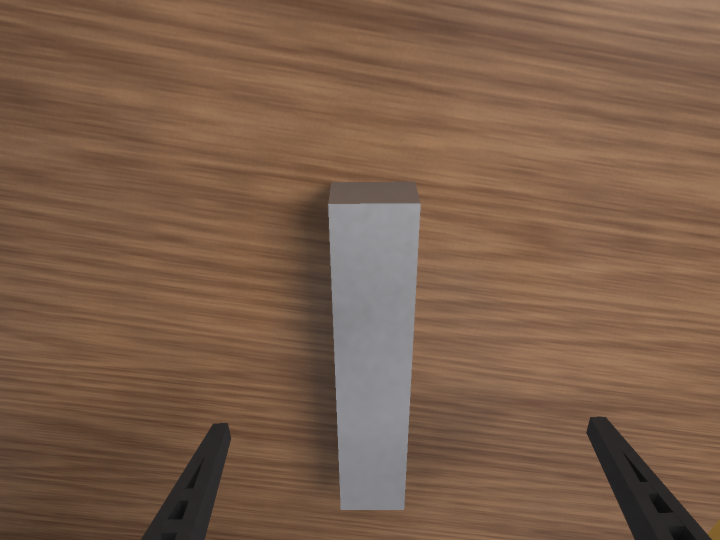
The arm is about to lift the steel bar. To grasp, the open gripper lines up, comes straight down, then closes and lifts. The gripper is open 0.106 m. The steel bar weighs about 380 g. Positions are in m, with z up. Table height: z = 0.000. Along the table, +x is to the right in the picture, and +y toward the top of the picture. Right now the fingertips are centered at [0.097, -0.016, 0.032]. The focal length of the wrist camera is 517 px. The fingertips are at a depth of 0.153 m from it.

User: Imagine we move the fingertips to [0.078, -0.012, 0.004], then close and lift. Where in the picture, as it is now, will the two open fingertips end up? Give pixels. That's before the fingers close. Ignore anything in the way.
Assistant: [192, 359] and [504, 353]

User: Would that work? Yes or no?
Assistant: Yes

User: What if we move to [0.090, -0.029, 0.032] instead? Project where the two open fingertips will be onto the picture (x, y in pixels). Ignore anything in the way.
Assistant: [212, 460] and [556, 454]

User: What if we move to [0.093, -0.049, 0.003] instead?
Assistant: [246, 435] and [529, 430]

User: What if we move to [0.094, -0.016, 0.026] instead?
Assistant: [223, 416] and [569, 410]

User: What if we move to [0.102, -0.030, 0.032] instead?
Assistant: [251, 463] and [594, 457]
